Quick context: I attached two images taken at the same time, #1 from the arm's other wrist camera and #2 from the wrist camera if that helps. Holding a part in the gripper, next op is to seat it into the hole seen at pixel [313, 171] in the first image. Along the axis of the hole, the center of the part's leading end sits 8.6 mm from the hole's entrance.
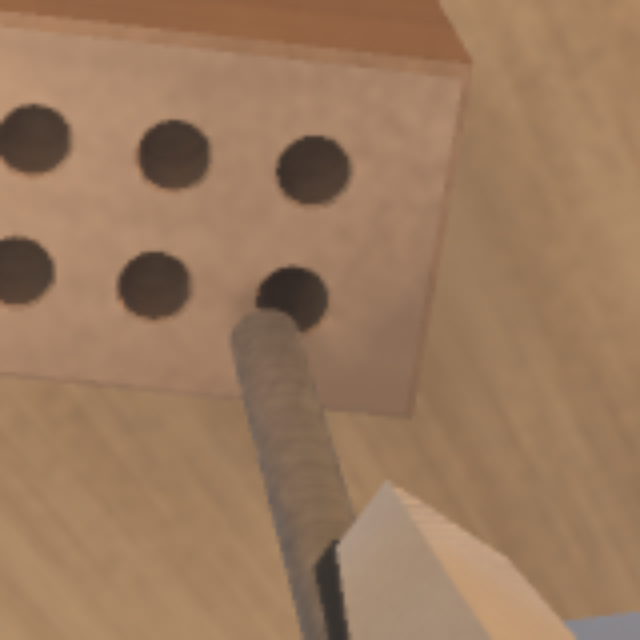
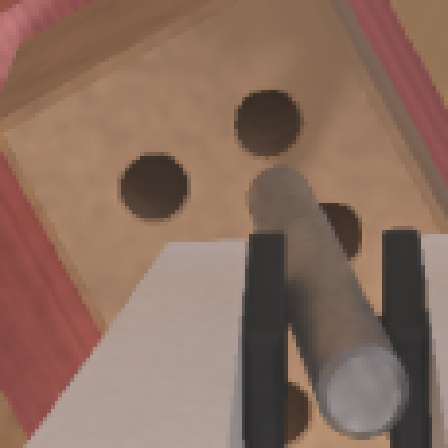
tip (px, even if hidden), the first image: (263, 337)
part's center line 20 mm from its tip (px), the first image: (311, 510)
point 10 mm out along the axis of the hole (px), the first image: (332, 227)
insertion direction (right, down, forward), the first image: [-0.04, -0.25, 0.97]
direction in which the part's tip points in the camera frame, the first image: [-0.08, -0.34, 0.94]
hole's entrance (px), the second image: (154, 188)
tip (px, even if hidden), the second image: (279, 197)
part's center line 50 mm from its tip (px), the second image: (356, 378)
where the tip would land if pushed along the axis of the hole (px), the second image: (276, 166)
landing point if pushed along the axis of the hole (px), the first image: (251, 284)
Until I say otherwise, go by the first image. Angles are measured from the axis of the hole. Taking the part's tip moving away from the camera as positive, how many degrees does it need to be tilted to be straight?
5°
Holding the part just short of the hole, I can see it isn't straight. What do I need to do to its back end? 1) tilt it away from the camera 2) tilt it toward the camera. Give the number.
2
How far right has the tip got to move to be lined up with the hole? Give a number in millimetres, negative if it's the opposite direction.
6.1
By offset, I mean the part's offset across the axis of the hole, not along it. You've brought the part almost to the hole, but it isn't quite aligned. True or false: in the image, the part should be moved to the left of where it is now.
False
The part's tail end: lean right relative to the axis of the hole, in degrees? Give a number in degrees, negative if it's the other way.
1
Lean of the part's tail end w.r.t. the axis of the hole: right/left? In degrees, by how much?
right, 1 degree
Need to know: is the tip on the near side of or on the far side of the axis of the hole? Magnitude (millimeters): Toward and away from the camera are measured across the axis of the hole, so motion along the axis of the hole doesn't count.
far side, 6.6 mm
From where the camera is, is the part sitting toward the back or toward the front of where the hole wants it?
back
